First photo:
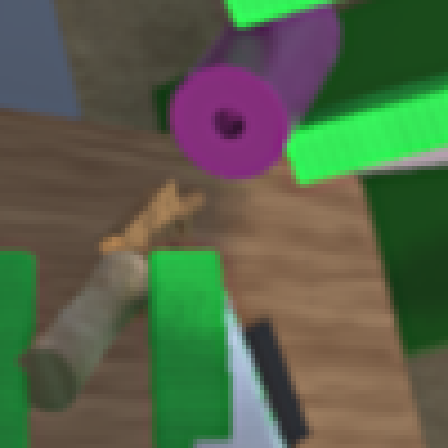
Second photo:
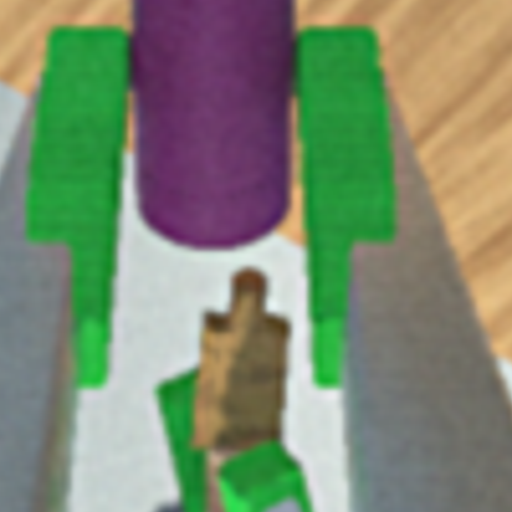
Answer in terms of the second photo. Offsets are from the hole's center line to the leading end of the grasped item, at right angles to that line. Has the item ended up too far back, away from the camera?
Yes
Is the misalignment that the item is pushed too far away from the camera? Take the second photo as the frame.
Yes
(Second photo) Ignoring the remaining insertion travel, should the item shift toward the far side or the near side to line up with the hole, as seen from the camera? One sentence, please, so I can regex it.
It should shift toward the near side.
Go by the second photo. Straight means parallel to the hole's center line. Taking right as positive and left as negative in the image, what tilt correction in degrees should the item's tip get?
-3°
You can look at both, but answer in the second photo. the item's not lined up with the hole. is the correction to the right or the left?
to the left
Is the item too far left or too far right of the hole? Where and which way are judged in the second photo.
right
